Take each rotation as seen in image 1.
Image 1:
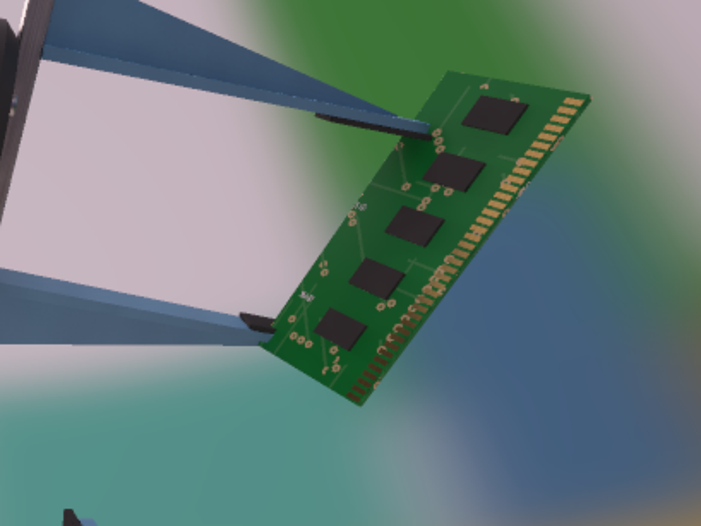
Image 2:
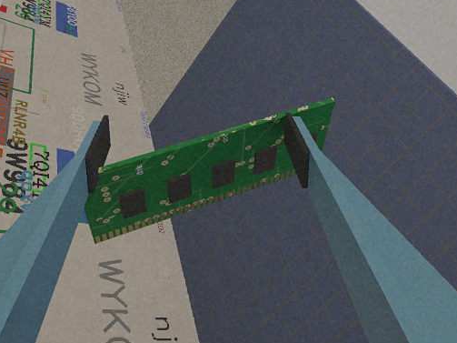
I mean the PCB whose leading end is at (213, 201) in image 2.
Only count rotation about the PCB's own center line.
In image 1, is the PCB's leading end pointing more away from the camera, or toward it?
toward
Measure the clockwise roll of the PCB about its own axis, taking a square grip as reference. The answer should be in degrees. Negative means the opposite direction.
19
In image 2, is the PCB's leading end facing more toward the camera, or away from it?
away
